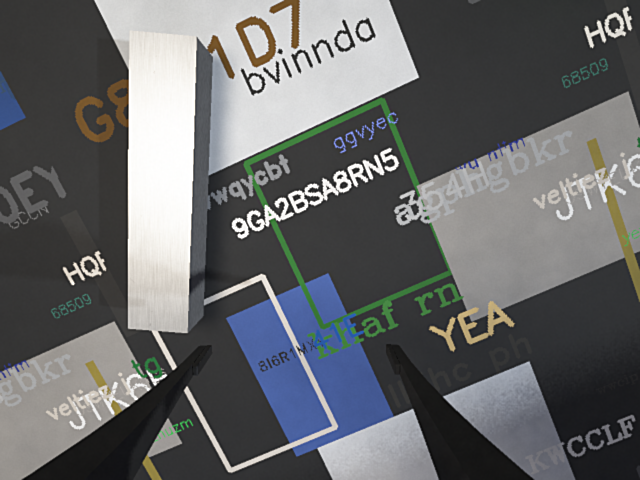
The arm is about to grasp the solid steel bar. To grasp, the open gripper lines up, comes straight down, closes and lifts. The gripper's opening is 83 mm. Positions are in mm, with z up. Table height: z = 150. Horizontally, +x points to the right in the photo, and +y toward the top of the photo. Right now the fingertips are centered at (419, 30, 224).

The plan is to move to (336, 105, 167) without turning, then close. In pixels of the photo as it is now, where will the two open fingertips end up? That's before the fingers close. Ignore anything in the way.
(100, 190) and (236, 189)

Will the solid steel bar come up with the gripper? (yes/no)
yes

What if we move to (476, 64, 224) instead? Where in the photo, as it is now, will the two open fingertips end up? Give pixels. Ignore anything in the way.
(333, 278) and (511, 278)

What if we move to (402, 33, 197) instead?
(196, 321) and (346, 321)

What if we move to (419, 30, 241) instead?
(200, 366) and (392, 365)

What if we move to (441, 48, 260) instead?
(240, 345) and (464, 344)
